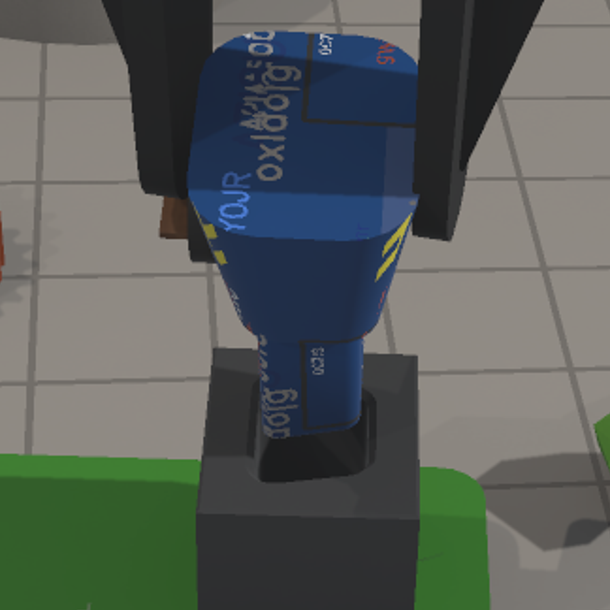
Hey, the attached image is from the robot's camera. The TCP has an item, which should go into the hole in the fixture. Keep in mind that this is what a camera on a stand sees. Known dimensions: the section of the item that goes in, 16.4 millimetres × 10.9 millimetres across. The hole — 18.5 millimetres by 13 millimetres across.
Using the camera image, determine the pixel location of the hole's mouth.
(312, 427)

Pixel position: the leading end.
(314, 385)

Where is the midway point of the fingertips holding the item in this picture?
(308, 200)

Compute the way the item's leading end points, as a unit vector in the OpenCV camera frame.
[-0.09, 0.59, 0.80]

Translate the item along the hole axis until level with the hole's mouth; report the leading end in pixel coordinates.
(313, 418)

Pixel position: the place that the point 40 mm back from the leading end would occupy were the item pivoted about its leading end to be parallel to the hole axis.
(321, 82)

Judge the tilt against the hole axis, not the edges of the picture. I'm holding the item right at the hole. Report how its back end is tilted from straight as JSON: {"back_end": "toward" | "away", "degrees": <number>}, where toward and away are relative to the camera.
{"back_end": "toward", "degrees": 14}

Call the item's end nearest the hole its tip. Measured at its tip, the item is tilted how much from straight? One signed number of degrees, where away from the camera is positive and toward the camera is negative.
+14°

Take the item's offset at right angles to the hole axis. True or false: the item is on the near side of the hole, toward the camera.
False

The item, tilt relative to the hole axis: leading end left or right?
Right

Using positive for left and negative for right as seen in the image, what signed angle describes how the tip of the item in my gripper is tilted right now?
-2°
